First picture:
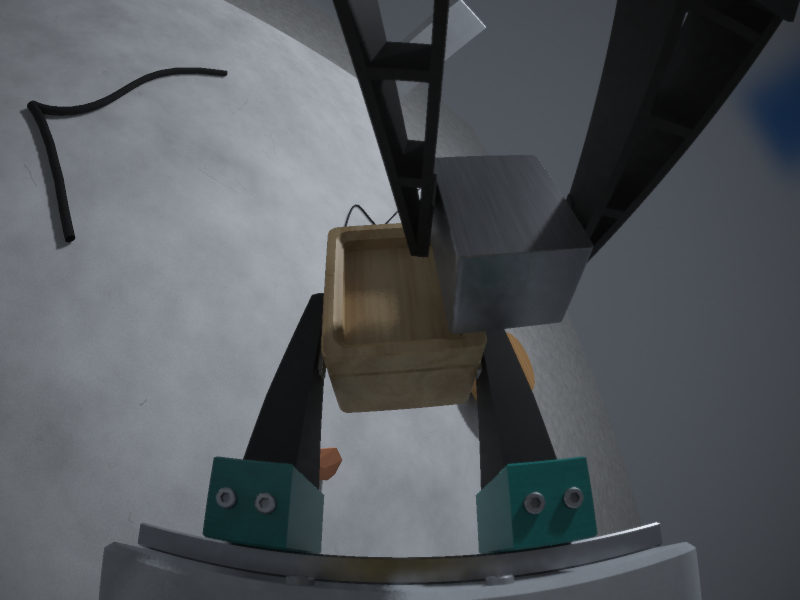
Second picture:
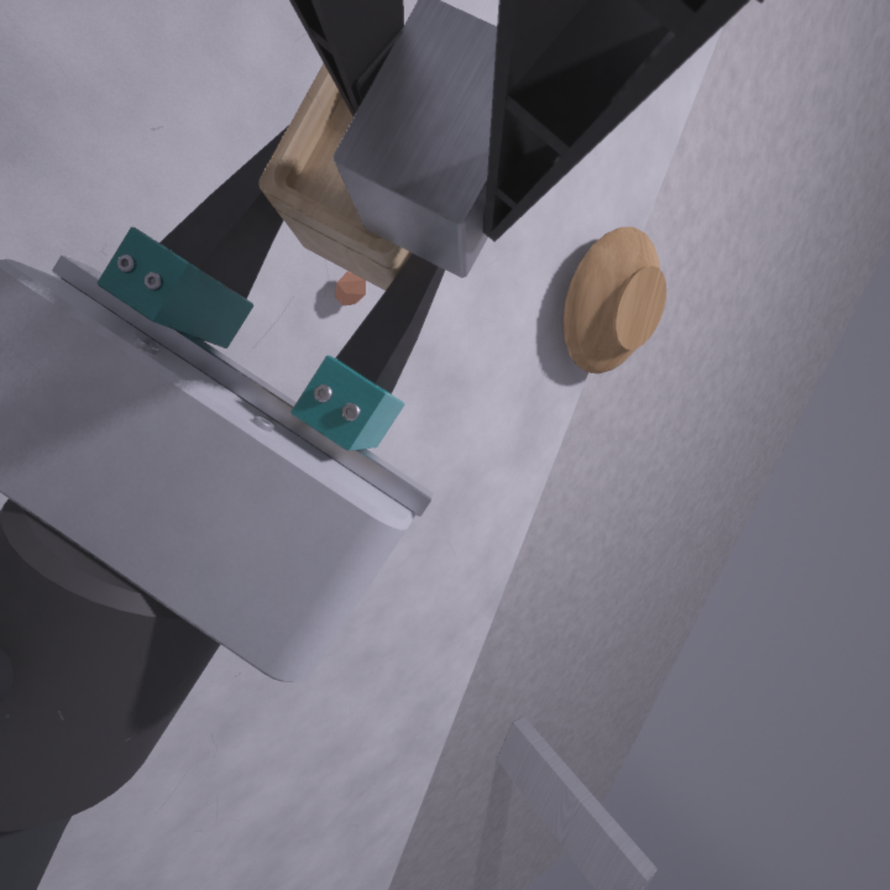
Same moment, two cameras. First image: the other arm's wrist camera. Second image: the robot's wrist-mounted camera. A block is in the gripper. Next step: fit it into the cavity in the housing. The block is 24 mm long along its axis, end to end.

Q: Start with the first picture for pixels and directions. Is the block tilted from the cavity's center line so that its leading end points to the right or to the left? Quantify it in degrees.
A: 2° right
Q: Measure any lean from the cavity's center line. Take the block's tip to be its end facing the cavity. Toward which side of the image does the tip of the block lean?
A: Right
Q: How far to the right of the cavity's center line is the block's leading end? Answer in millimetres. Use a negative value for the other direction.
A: +23.6
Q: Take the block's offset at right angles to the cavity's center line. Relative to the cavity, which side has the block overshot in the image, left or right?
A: Right
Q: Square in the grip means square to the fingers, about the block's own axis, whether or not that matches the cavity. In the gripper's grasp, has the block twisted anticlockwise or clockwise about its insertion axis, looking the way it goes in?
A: Anticlockwise
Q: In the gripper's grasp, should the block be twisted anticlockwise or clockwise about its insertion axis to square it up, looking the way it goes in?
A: Clockwise
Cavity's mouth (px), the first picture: [397, 278]
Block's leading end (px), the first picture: [491, 272]
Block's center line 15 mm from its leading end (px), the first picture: [499, 227]
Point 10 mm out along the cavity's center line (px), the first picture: [397, 249]
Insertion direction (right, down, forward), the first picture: [0.00, 0.65, 0.76]
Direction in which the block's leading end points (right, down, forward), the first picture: [0.04, 0.64, 0.77]
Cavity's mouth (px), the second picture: [366, 140]
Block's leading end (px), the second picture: [449, 187]
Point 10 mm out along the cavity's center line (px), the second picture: [357, 108]
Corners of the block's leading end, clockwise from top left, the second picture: [433, 96], [538, 146], [465, 280], [362, 227]
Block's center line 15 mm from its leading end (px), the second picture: [445, 141]
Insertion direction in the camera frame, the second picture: [0.03, 0.02, 1.00]
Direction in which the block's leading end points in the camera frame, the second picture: [0.06, 0.04, 1.00]
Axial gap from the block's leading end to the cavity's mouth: 2.1 mm
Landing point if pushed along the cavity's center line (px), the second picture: [449, 192]
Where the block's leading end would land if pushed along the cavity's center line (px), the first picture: [490, 278]
